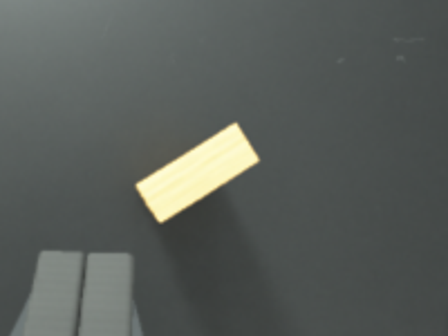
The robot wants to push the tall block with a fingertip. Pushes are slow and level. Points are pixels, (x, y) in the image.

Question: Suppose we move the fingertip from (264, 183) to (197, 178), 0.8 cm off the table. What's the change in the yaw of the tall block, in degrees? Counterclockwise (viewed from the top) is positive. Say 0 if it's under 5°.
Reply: 27
